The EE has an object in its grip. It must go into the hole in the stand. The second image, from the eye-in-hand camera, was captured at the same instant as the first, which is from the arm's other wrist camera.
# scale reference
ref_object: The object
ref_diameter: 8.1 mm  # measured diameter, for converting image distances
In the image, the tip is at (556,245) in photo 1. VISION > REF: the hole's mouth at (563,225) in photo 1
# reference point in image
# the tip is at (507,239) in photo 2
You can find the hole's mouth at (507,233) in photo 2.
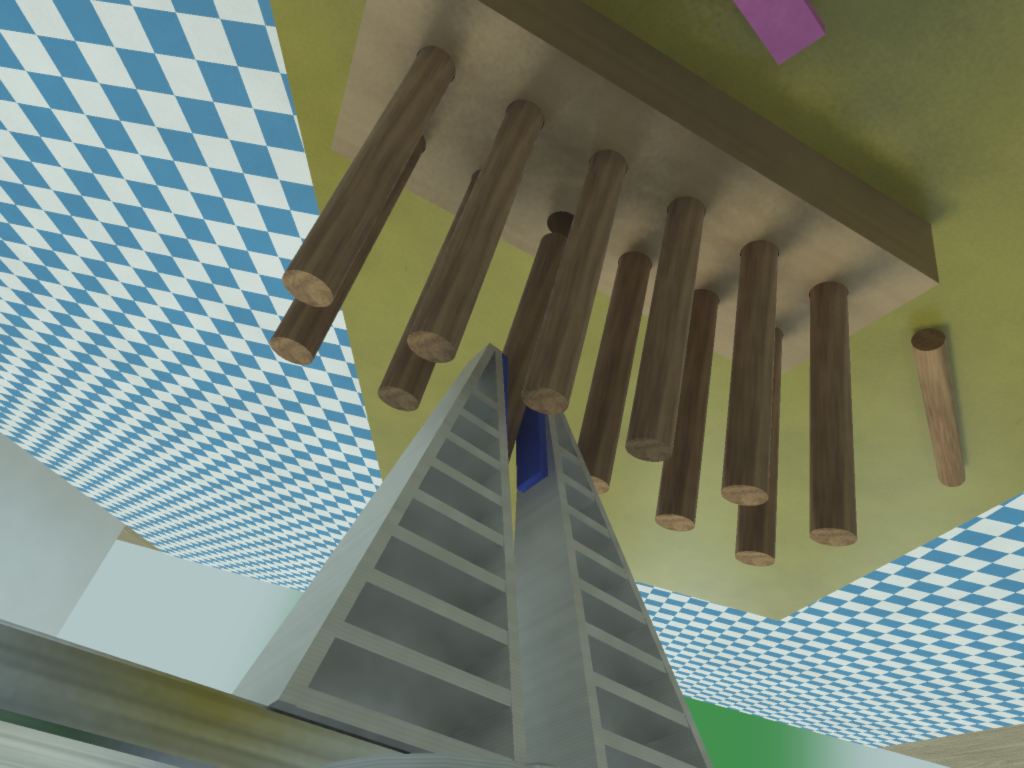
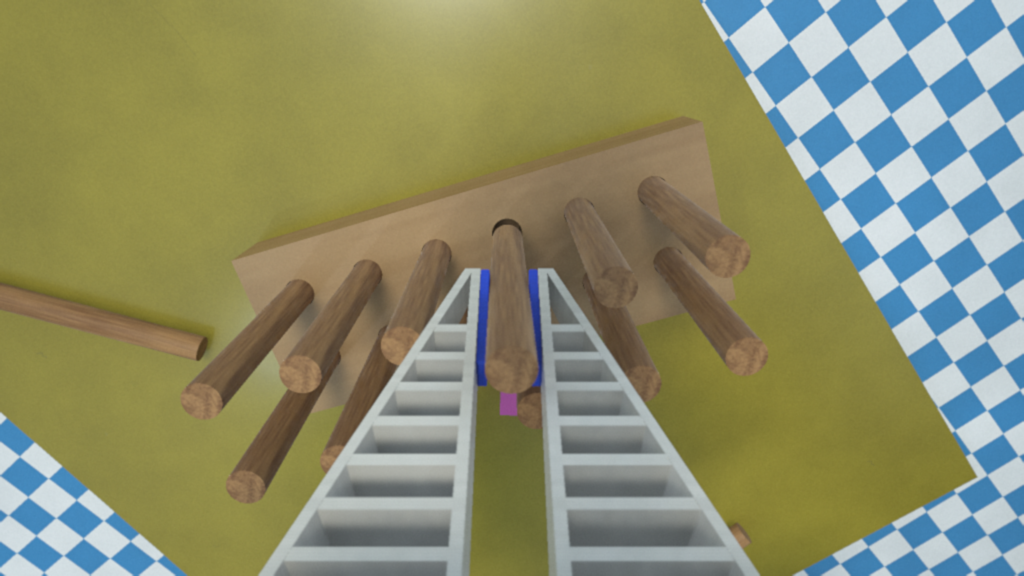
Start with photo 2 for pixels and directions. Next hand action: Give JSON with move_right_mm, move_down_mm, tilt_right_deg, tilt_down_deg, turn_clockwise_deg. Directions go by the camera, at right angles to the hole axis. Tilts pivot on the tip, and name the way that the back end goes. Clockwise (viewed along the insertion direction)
{"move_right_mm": -0.1, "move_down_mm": 0.2, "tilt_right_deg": 0, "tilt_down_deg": 0, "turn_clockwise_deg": 0}
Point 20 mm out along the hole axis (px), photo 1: (545,284)
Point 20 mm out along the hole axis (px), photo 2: (507,253)
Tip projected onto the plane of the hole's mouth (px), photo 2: (507,232)
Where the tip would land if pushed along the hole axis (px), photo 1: (563,225)
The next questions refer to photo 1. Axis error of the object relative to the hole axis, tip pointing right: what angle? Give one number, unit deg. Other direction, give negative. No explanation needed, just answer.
1
